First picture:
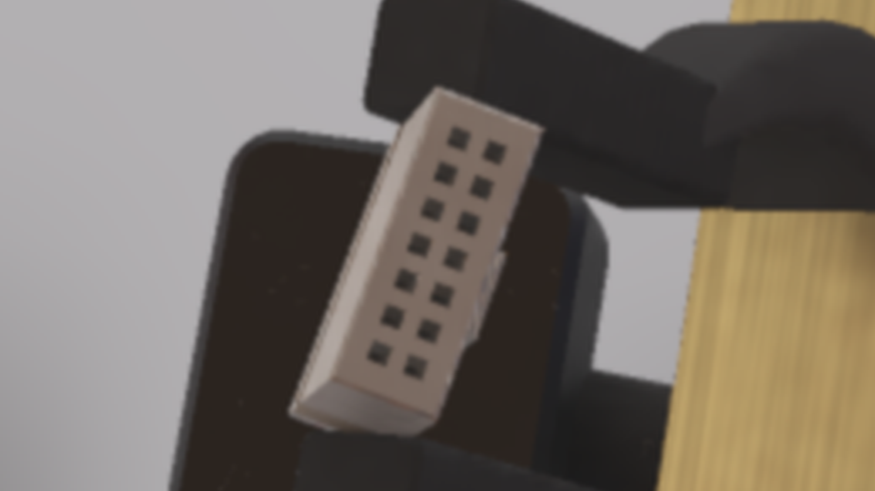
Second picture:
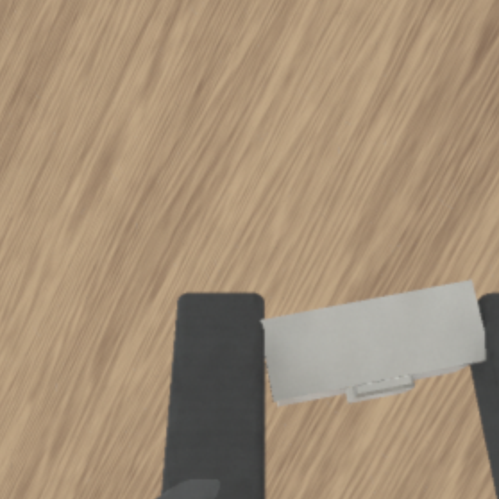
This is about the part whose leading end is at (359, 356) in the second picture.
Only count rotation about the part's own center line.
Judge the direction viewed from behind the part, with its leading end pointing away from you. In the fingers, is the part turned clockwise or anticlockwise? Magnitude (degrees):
11° anticlockwise
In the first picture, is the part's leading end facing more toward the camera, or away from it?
toward
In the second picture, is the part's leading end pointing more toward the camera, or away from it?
away
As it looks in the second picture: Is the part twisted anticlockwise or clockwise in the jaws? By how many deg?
11° anticlockwise
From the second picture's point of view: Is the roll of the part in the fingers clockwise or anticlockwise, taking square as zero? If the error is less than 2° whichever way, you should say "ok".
anticlockwise
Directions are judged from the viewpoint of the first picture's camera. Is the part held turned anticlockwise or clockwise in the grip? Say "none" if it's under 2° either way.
clockwise
